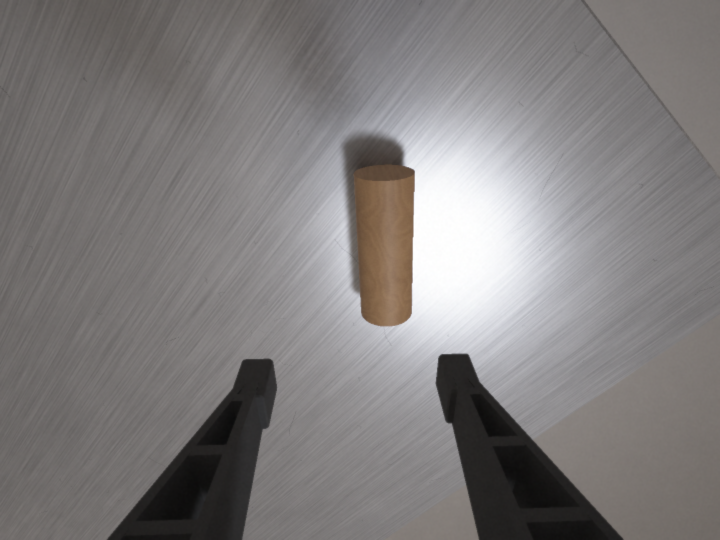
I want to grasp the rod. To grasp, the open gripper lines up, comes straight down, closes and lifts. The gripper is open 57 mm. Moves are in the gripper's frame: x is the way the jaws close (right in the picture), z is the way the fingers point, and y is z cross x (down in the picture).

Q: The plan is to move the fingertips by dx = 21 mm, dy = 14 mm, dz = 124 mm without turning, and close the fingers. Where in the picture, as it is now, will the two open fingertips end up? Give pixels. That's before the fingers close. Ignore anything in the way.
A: (342, 252) and (430, 250)

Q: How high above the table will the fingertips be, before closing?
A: 18 mm

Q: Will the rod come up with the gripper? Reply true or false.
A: true
